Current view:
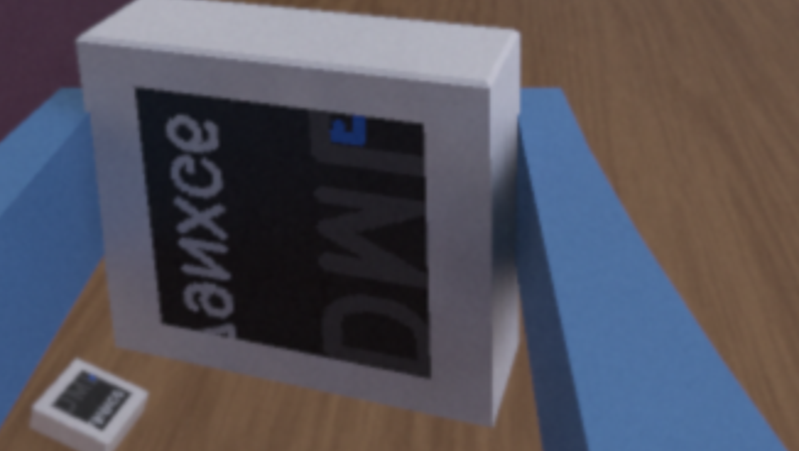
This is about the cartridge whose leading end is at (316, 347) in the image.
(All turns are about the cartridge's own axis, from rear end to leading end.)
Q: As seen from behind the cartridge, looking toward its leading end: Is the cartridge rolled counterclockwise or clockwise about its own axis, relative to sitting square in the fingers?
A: Clockwise
